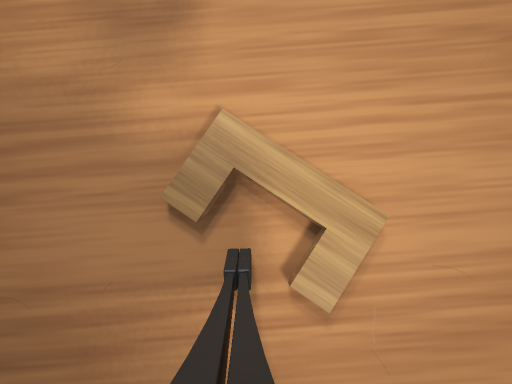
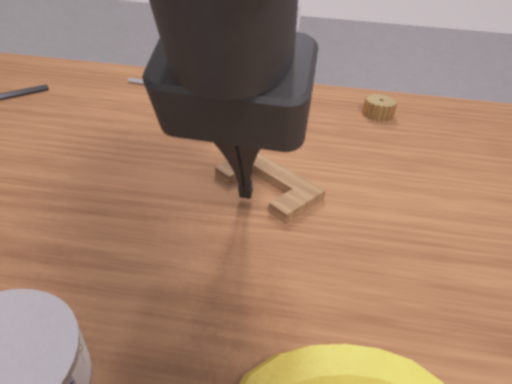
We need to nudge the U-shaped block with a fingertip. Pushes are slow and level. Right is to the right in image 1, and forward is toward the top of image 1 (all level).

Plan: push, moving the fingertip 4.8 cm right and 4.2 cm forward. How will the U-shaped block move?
It slides, and turns counterclockwise by about 30° (seen from above).

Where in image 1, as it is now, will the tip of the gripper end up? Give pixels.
(338, 170)
